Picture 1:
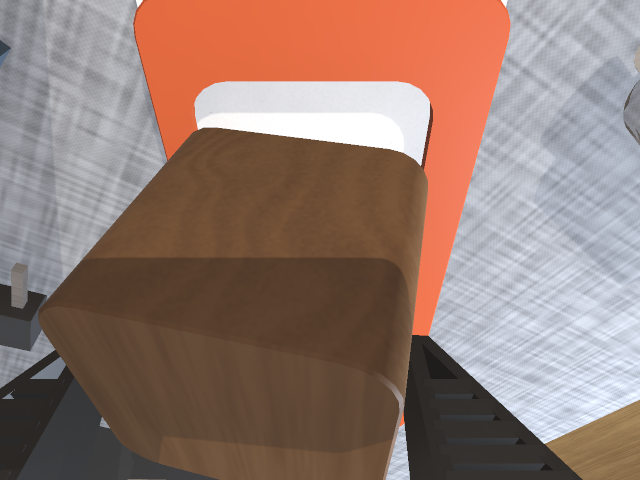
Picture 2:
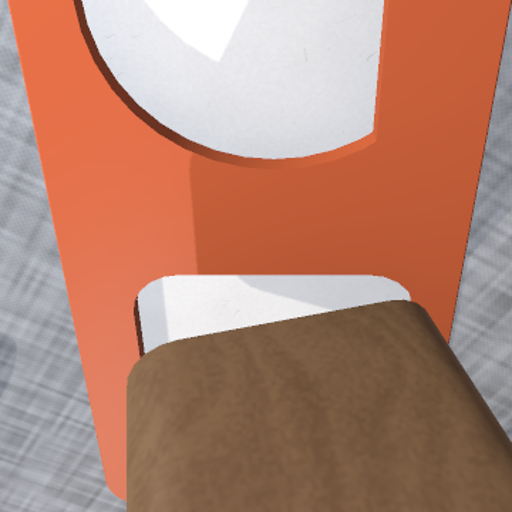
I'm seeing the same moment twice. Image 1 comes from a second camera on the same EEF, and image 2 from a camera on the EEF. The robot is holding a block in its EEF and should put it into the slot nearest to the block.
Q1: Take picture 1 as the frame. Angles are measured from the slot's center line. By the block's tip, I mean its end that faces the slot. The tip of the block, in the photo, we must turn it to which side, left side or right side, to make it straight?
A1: left

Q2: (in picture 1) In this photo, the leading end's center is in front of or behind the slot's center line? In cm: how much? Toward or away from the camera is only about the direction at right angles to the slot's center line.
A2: 0.46 cm behind

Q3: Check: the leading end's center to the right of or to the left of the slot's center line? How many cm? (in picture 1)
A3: 0.21 cm left

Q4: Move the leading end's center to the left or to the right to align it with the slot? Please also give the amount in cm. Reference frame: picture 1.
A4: 0.21 cm right

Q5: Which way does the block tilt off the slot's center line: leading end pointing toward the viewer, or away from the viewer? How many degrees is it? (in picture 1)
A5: 1 degree toward

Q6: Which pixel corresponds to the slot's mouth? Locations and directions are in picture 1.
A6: [313, 186]

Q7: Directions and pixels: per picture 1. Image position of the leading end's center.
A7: [303, 235]

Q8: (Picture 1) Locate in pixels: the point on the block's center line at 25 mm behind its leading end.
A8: [272, 313]

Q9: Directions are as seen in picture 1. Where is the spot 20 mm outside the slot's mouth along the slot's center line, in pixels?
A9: [312, 236]

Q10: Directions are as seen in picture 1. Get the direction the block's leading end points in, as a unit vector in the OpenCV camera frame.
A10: [0.23, -0.66, 0.71]

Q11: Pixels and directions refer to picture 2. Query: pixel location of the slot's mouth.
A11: [273, 376]

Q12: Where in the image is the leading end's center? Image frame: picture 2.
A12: [285, 425]

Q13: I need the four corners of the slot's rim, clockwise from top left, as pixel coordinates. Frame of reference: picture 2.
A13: [128, 275], [419, 275], [393, 460], [154, 460]

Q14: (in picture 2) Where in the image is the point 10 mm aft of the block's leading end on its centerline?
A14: [300, 477]

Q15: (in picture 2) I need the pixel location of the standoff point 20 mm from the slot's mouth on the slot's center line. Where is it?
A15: [273, 470]

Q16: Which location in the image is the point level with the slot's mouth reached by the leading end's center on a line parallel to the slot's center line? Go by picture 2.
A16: [284, 362]

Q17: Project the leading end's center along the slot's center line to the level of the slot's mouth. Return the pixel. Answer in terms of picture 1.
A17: [304, 199]

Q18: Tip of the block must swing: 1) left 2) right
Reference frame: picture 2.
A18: 2
